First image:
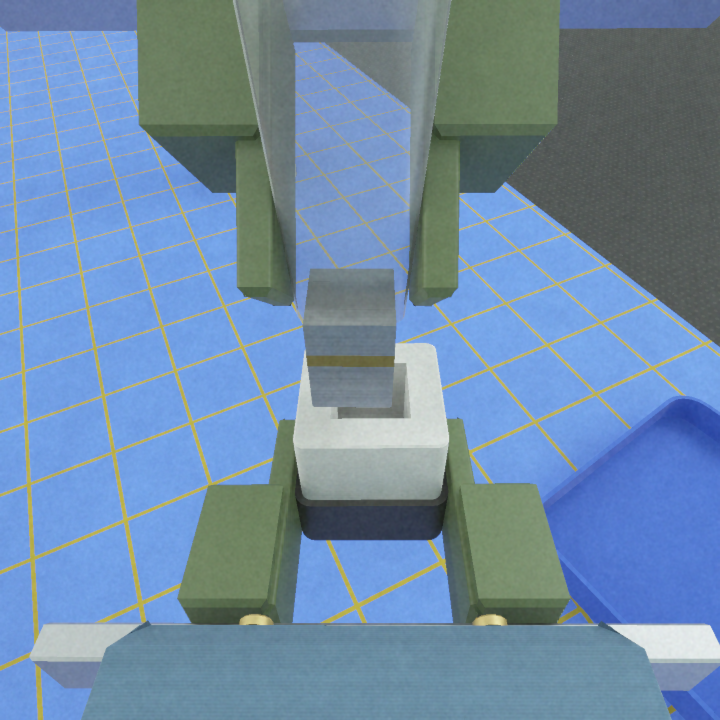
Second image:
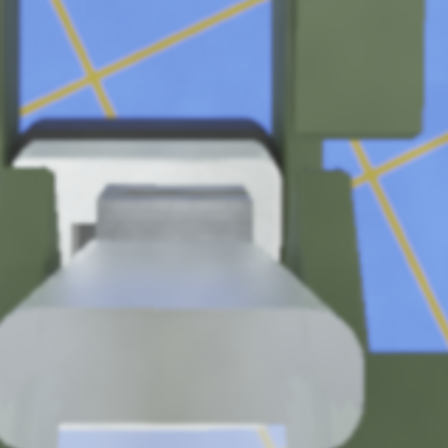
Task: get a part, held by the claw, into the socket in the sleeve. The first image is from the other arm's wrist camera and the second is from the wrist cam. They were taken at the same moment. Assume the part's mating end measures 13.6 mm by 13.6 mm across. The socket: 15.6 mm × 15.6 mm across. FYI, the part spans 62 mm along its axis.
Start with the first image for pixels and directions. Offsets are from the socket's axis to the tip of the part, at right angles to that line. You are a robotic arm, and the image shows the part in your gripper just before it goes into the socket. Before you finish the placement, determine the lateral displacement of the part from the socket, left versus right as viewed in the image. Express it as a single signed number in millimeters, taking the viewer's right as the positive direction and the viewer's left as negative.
-3.3 mm

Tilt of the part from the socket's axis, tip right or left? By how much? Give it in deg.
Left, 0.6°

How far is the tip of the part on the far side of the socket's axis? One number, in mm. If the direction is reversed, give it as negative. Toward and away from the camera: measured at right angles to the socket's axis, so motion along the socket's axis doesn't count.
-6.4

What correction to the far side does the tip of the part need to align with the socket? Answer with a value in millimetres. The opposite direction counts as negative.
6.4

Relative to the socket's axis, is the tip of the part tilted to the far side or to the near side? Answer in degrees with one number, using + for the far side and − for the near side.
4.0
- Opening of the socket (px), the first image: (370, 389)
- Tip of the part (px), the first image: (353, 378)
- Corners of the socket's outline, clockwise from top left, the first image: (334, 363), (406, 362), (411, 418), (330, 418)
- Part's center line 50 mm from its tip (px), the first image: (344, 83)
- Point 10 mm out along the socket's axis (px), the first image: (370, 353)
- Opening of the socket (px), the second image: (143, 295)
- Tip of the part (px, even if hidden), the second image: (174, 251)
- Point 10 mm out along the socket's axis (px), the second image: (142, 317)
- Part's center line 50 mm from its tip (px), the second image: (173, 343)
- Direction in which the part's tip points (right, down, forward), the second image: [-0.02, 0.03, 1.00]
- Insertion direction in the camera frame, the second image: [-0.03, -0.04, 1.00]
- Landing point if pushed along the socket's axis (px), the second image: (173, 234)
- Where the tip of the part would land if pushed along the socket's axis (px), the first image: (354, 413)

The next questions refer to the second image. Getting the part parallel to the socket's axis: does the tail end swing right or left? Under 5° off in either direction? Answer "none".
none

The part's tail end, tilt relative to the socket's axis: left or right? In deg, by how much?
Left, 0.7°
